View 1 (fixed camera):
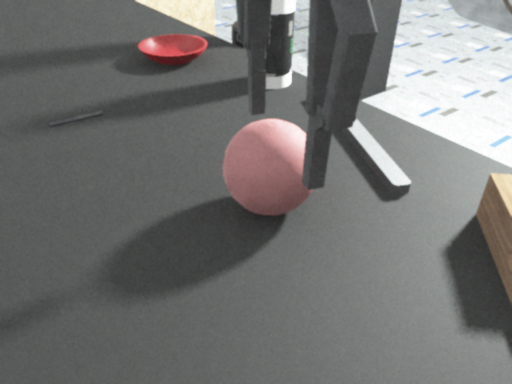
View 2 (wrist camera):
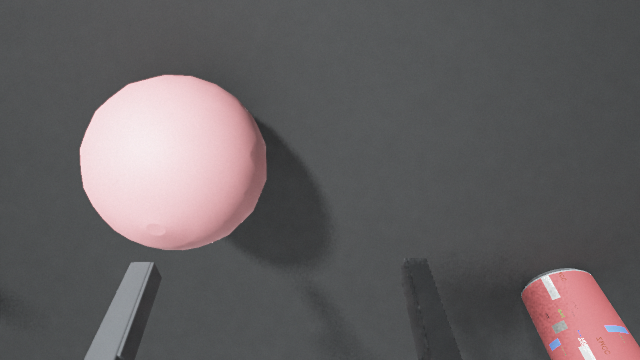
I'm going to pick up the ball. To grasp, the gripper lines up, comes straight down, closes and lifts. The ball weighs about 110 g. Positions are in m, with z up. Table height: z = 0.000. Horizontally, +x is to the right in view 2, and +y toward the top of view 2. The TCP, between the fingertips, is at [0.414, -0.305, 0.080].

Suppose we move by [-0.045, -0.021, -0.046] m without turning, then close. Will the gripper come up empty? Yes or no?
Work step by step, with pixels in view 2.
Open fingertips: [104, 214] and [283, 212]
Their height above the table: 0.034 m
Way in: clear.
The fingers overlap it by 0.023 m from their tips.
They only catch its edge, so the first finger pushes it aside.
Answer: Yes

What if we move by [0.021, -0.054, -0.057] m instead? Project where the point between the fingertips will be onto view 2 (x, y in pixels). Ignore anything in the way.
[330, 236]

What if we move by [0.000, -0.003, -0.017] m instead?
[283, 235]
